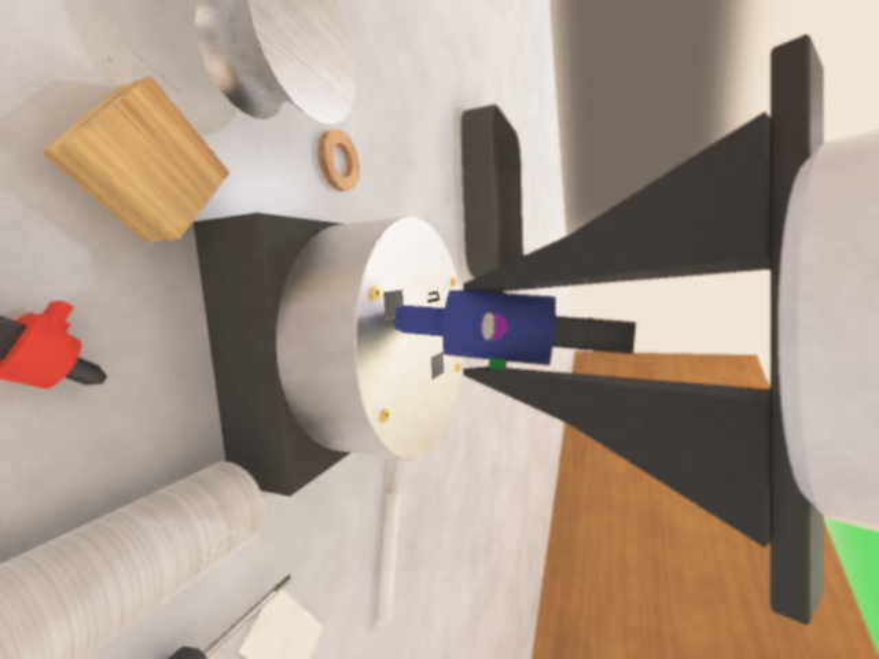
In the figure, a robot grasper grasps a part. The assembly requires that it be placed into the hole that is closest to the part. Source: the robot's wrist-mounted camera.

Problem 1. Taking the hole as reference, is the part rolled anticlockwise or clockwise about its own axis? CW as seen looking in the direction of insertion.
Clockwise
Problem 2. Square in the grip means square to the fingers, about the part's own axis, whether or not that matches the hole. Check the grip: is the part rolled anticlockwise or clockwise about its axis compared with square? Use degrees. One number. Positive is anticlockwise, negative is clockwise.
0.5
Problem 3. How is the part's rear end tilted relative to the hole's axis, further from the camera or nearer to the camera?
Further
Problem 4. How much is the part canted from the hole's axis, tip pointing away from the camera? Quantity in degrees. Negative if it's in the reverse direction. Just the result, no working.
-11.8
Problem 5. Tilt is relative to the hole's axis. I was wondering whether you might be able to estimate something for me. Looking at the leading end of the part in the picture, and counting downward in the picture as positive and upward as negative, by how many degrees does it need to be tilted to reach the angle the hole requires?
+5.4°
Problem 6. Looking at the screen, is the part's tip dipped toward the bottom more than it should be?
No
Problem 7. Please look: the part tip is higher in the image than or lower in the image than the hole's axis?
Lower
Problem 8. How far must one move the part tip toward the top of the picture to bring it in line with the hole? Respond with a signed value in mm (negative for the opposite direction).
5.3
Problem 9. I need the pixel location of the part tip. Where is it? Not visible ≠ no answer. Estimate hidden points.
[399, 318]
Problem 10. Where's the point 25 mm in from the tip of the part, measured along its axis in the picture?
[465, 323]
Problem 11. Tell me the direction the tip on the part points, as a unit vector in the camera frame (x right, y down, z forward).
[-0.98, -0.08, 0.19]
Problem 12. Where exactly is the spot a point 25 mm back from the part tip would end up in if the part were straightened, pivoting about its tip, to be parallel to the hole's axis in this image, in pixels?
[462, 317]
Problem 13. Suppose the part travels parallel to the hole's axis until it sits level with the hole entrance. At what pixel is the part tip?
[395, 318]
